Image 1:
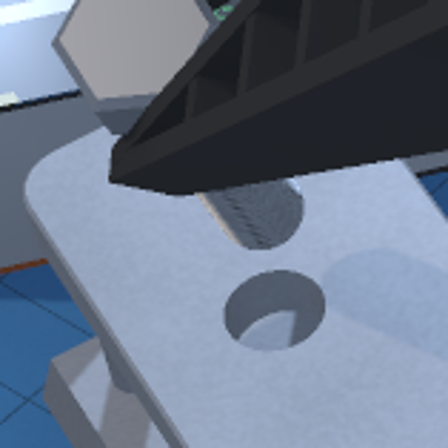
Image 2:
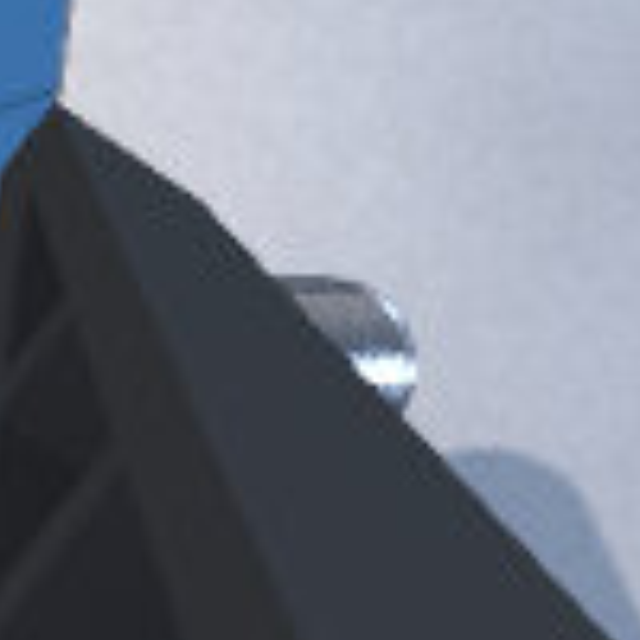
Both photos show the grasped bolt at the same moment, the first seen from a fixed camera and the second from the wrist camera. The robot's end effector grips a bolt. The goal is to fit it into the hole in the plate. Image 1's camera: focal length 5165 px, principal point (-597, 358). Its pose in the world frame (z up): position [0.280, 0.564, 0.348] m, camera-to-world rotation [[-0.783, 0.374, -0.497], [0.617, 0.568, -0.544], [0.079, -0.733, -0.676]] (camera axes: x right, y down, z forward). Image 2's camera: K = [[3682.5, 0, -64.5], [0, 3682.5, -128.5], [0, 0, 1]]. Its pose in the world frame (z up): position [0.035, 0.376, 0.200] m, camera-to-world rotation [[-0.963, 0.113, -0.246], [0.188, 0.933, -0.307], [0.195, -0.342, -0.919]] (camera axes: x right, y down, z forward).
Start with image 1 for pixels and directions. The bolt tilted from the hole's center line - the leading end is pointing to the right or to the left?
Right
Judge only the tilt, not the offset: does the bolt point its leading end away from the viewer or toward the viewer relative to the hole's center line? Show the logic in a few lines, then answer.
If it were straight, the bolt would be seen about 41° from end-on
It's seen about 21° from end-on
Its tail end leans 41 - 21 = 20° toward the viewer, so its leading end points away from the viewer
Answer: Away
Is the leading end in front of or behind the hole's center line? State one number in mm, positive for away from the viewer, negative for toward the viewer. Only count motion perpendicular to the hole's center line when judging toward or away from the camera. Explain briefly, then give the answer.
Image 1: leading end at (262, 210), hole at (274, 310)
Image 2: leading end at (332, 366), hole at (308, 475)
Let g be the gap along the axis, d the offset away from image 1's camera, and s the offset to the right in image 1
s ≈ 1.2 mm
In image 1 it looks 9.0 mm out along the axis: 0.64 g + 0.77 d = 9.0
In image 2 it looks 2.8 mm across the axis (right is positive): 0.69 d + 0.73 s = 2.8
Solving: g = 10.7 mm, d = 2.8 mm
Answer: 2.8
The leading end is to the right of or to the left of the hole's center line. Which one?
Right
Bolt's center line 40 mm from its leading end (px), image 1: (159, 67)
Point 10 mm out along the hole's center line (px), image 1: (256, 241)
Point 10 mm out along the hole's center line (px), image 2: (285, 420)
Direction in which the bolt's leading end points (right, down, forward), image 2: [0.43, 0.09, 0.90]
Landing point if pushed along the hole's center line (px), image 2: (355, 427)
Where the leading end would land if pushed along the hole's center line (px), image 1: (281, 284)
